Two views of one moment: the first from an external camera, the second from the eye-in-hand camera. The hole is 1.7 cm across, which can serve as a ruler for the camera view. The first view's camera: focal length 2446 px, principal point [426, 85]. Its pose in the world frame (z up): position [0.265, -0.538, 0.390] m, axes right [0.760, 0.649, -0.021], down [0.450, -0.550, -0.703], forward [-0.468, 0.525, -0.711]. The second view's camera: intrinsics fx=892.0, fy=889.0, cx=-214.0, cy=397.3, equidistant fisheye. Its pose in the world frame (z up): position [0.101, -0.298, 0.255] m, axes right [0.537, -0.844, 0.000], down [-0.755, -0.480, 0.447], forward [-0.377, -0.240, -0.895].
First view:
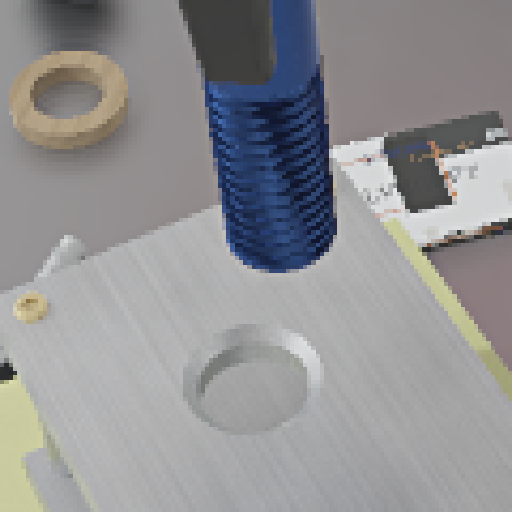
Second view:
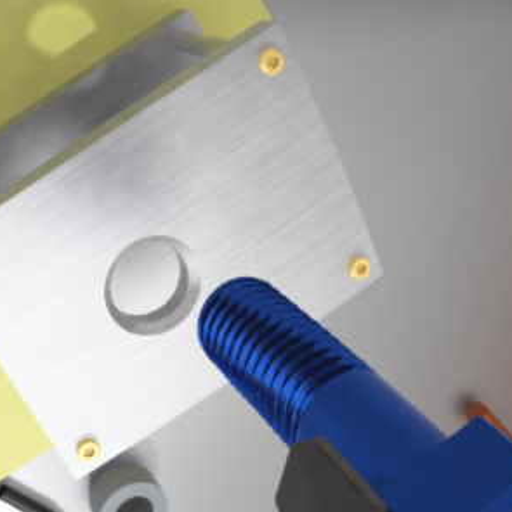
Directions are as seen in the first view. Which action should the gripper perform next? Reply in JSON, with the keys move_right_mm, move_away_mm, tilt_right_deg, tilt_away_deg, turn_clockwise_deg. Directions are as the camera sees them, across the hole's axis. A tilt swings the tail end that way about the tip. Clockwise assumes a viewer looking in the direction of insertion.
{"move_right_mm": -6.3, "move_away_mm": 2.1, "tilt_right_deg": 1, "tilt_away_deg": 0, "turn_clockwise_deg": 0}
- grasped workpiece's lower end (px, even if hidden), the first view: [281, 232]
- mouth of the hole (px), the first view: [252, 378]
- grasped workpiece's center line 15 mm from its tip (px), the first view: [272, 159]
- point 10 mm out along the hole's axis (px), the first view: [247, 336]
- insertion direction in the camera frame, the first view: [0.02, 0.70, 0.71]
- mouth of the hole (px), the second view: [153, 286]
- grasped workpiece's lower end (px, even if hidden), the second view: [238, 320]
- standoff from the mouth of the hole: 34.3 mm
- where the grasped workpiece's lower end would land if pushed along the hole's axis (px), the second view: [160, 254]
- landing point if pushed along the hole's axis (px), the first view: [296, 384]
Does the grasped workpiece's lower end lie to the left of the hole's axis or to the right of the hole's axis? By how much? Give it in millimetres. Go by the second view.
0.3 mm right
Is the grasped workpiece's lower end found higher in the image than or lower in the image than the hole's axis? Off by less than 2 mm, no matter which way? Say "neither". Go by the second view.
higher
